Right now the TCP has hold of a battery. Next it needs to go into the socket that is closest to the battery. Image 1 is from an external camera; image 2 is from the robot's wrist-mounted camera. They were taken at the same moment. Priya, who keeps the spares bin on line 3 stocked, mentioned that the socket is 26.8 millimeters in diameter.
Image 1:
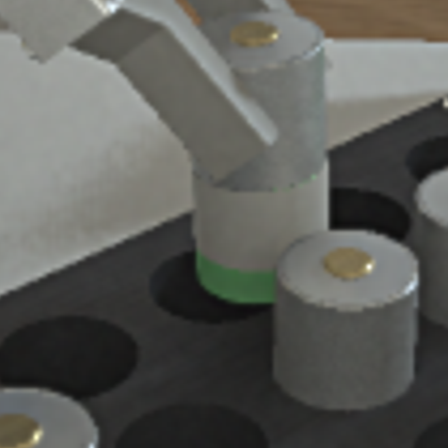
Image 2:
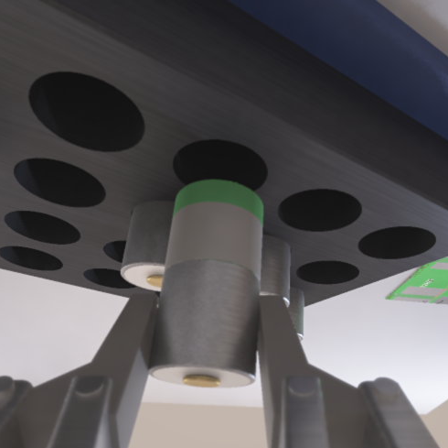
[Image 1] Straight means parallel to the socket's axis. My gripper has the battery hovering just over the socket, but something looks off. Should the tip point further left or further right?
Further left.
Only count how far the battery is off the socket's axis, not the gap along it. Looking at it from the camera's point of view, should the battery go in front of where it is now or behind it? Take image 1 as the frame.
behind
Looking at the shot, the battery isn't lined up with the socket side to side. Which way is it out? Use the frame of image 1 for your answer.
Right
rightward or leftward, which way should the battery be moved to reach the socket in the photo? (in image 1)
leftward
